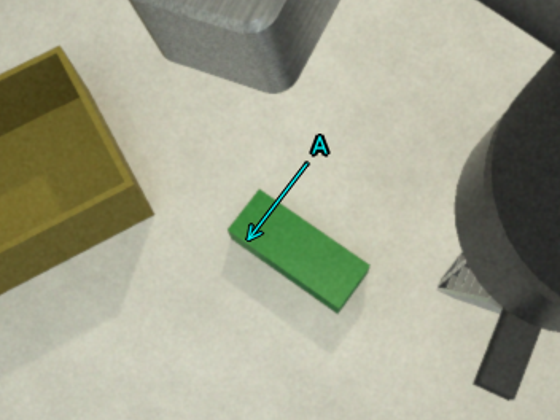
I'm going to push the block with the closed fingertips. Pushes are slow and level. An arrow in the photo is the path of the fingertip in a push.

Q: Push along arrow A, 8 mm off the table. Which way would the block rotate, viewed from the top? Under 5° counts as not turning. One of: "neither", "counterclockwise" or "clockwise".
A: counterclockwise
